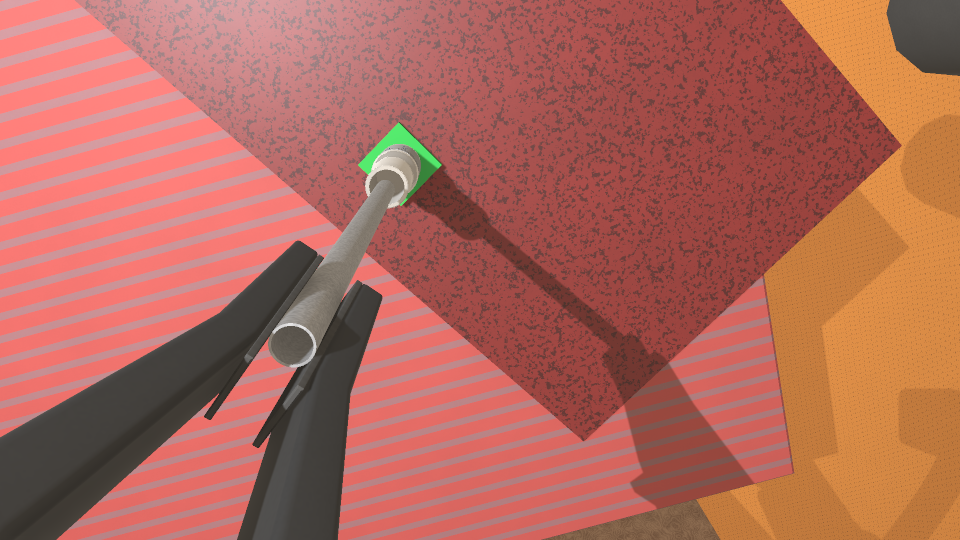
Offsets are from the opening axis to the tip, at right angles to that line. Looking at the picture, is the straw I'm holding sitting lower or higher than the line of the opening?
higher
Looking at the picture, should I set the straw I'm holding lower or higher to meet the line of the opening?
lower
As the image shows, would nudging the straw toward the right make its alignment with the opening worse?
Yes
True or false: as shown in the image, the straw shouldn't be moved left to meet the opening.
False
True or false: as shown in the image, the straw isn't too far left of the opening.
True
